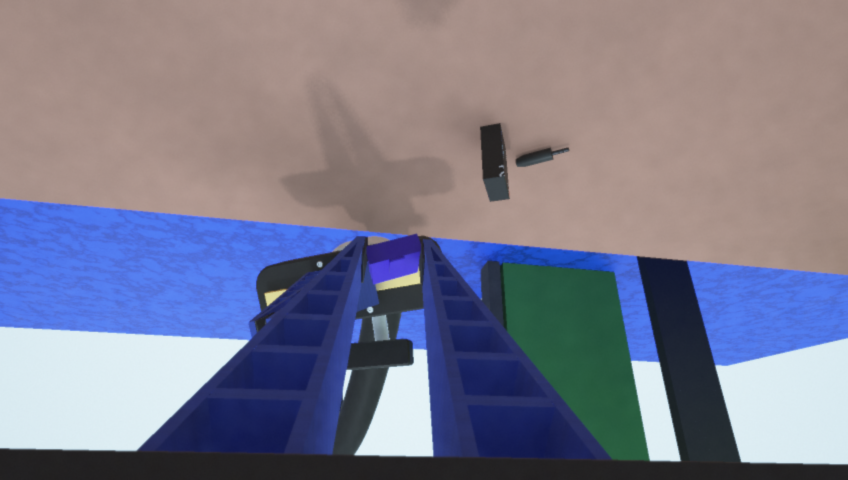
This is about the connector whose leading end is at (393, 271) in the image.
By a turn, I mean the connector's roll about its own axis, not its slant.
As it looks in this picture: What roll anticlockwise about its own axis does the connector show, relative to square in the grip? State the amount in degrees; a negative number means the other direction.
18.8
